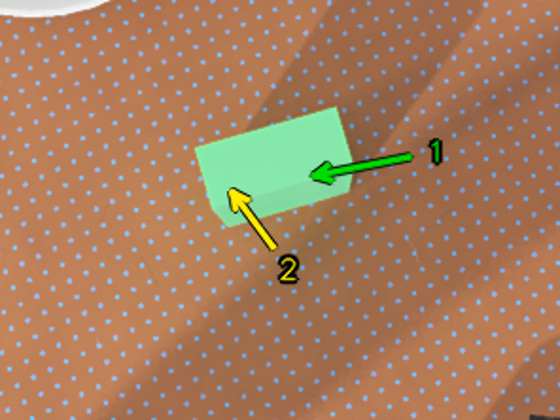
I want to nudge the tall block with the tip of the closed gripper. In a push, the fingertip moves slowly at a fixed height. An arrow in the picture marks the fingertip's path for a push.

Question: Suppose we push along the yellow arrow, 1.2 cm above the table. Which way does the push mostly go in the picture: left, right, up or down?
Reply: up

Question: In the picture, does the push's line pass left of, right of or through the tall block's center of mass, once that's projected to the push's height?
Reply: Left of it

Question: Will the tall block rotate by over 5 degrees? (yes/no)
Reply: yes
